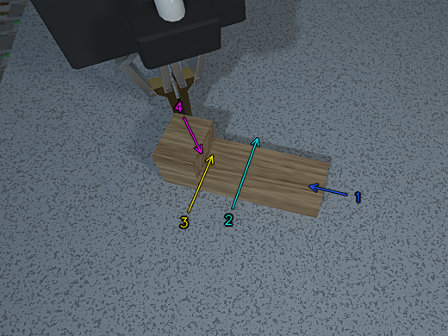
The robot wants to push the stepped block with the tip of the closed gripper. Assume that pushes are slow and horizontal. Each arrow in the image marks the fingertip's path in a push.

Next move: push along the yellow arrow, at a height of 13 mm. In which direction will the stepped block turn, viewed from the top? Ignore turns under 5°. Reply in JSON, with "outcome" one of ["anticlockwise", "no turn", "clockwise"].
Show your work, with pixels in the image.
The push goes from (188, 211) to (212, 156).
In the image, it goes mostly up.
The center of mass is at (231, 166).
The push's line passes left of the center of mass.
Pushing up, left of the center of mass, turns it clockwise.
Answer: {"outcome": "clockwise"}
